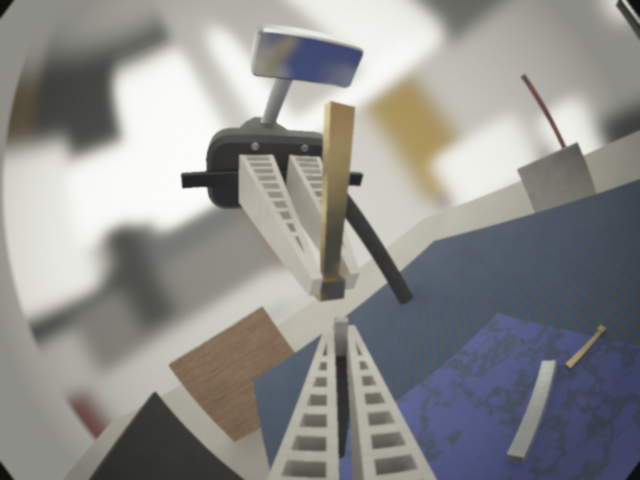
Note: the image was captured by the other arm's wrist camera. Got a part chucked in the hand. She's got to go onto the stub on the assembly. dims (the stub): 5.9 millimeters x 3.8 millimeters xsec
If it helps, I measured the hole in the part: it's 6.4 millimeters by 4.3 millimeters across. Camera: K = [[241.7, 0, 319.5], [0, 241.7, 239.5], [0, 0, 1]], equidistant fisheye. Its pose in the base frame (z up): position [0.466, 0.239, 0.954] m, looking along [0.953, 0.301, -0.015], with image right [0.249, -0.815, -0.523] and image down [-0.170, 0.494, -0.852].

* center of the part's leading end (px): (327, 296)
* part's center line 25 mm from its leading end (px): (332, 234)
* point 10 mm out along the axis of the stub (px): (342, 296)
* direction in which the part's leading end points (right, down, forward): [-0.06, 0.98, 0.17]
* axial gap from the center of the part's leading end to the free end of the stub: 10 mm
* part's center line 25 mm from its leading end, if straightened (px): (327, 233)
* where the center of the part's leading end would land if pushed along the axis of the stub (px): (327, 319)
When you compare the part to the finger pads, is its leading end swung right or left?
left
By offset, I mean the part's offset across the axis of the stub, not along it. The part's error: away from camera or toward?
Toward the camera.
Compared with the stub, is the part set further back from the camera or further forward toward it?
Further forward
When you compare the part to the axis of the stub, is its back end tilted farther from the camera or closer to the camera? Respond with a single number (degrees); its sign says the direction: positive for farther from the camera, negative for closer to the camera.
0
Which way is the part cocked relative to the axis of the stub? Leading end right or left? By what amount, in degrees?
4° left
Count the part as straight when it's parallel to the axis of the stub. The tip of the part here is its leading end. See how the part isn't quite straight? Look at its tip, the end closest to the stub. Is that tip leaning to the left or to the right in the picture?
Left
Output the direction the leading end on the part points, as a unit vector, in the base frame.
[-0.02, 0.59, -0.81]
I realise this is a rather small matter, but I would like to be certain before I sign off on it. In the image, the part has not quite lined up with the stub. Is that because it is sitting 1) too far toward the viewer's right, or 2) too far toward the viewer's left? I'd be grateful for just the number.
2
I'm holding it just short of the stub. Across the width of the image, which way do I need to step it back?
To the right.
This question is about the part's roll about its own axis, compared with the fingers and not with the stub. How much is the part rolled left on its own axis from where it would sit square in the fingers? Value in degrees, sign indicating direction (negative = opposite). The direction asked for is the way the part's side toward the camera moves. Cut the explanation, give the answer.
-1
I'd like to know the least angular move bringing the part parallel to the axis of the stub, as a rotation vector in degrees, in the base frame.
[-4, -1, -1]
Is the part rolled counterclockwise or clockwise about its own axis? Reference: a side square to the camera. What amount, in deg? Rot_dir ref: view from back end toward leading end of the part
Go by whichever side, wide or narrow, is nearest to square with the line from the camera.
26° counterclockwise
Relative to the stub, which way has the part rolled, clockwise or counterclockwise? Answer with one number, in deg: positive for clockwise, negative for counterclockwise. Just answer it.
-24
